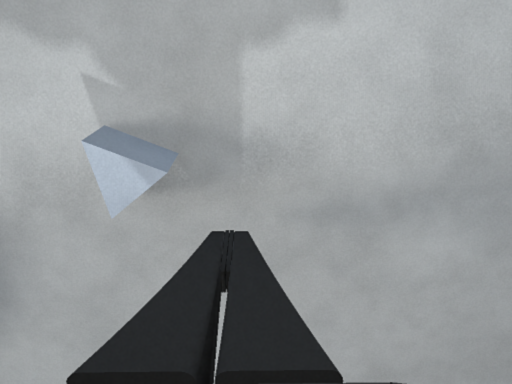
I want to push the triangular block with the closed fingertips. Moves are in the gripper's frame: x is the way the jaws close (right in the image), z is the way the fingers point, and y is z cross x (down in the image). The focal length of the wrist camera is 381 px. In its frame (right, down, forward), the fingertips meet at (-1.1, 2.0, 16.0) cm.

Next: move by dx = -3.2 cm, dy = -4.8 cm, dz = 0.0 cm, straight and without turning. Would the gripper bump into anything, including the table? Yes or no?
Yes

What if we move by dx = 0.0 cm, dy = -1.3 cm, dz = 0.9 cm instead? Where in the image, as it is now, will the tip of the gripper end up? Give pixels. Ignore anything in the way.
(230, 202)

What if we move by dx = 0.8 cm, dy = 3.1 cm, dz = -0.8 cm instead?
(250, 309)

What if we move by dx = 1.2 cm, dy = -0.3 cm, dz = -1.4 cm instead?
(258, 251)
